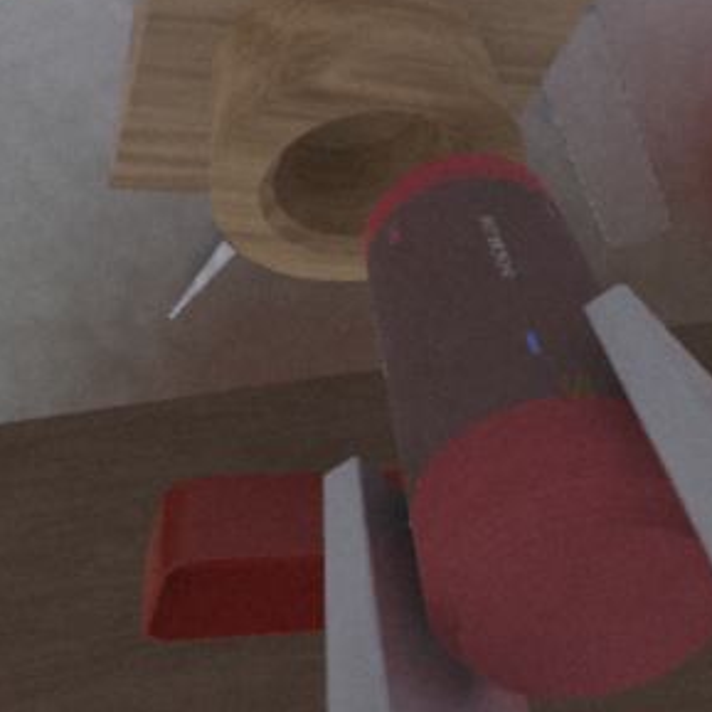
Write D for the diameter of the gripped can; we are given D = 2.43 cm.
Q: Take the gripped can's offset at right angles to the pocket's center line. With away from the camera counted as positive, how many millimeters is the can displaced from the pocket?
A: -3 mm

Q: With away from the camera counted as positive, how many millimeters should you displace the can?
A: 3 mm

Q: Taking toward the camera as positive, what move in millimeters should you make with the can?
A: -3 mm

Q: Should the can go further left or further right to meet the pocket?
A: left

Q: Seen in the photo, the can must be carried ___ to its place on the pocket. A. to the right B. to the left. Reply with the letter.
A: B

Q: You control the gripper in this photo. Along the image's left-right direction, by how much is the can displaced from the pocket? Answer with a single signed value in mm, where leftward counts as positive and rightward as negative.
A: -10 mm

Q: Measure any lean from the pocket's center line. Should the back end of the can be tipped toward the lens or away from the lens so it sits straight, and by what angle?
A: Away from the lens, 14°

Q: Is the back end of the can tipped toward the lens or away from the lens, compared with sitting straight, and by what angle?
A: Toward the lens, 14°

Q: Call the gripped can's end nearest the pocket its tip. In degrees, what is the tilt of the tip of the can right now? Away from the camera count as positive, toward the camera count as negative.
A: +14°
